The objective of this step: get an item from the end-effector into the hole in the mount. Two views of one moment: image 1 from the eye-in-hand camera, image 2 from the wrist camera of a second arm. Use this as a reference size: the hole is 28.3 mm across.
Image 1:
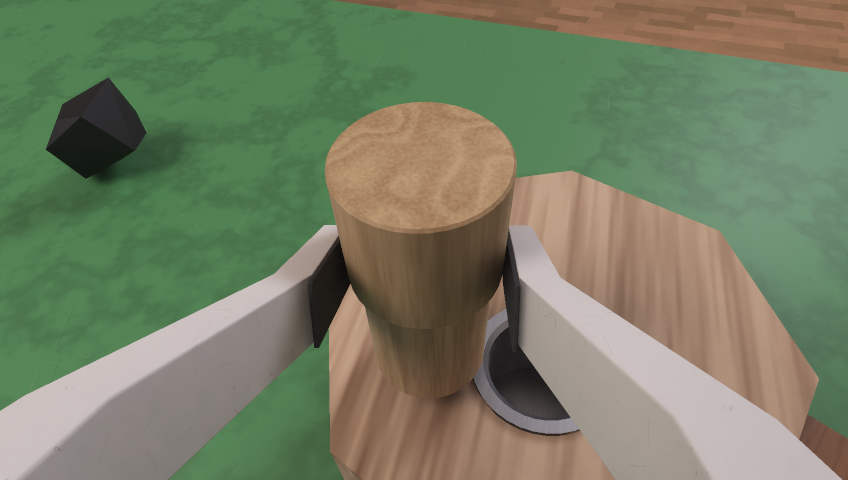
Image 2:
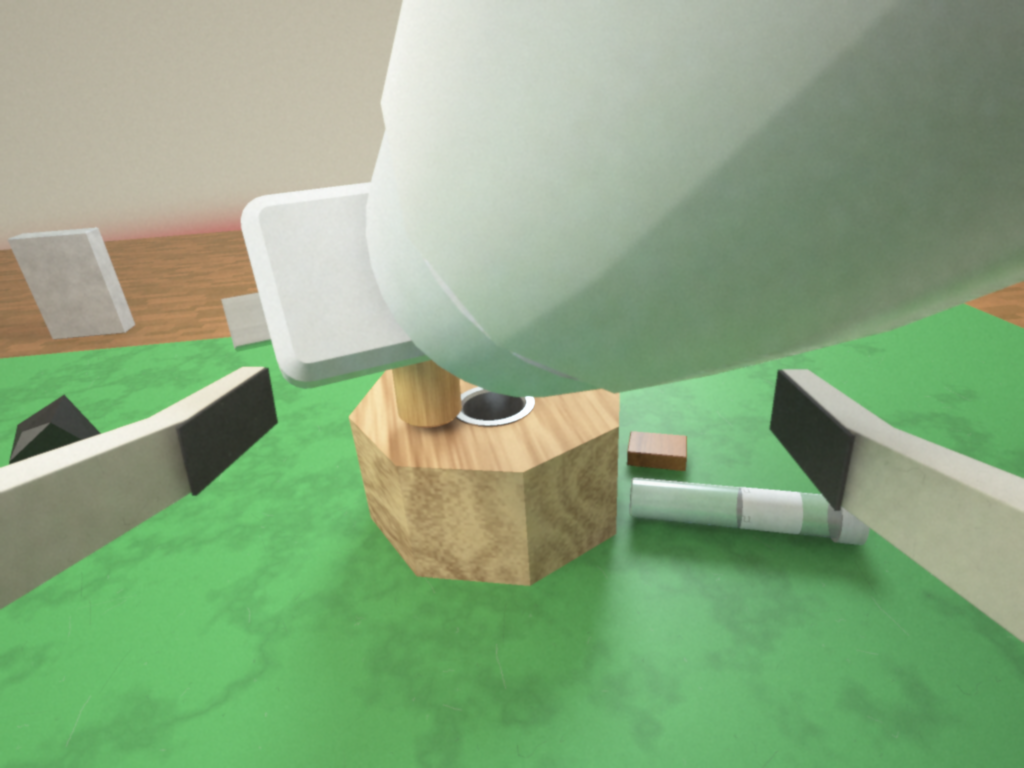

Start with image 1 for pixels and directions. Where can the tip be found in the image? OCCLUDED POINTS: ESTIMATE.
(429, 350)

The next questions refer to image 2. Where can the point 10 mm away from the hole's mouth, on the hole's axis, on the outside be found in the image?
(491, 384)

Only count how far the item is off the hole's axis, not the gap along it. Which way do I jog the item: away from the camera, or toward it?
away

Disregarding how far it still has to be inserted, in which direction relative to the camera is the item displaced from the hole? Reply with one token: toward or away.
toward

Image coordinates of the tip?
(430, 412)

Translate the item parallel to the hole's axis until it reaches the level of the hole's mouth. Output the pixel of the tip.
(431, 419)

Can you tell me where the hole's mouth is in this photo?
(493, 403)

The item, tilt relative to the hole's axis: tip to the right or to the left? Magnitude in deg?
2 degrees left

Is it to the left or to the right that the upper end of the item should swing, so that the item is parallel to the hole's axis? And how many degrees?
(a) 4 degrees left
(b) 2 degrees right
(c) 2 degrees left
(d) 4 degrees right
c

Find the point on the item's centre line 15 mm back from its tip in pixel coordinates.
(427, 382)

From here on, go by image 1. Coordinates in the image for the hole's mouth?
(543, 362)

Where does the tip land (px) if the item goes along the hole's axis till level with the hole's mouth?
(430, 356)

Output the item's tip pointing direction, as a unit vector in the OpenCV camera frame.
[0.03, 0.64, 0.77]

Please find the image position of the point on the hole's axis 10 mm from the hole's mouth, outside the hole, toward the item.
(547, 342)
